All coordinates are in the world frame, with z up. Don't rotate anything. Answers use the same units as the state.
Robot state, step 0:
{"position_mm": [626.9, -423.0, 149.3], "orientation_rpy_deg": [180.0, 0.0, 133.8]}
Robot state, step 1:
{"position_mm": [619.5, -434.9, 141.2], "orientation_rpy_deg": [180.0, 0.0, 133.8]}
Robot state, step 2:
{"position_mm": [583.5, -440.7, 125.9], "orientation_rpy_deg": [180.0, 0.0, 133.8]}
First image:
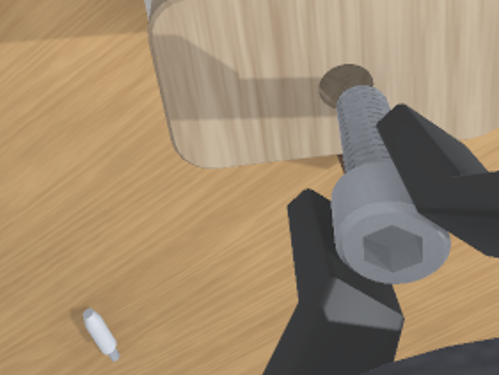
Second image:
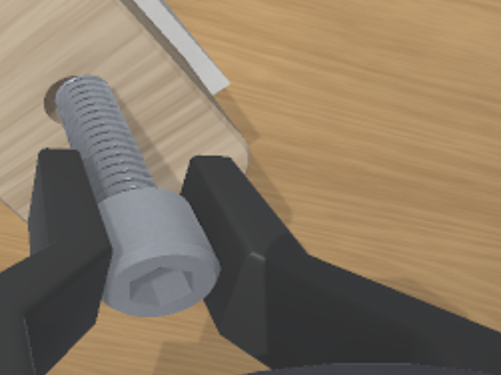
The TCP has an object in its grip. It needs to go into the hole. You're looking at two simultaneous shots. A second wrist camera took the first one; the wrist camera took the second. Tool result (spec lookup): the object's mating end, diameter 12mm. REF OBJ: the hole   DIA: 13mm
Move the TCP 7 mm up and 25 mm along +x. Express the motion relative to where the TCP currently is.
[25.0, 0.0, 7.0]
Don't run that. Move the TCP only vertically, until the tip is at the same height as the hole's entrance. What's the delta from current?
[0.0, 0.0, -3.8]
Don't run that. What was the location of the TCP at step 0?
[626.9, -423.0, 149.3]
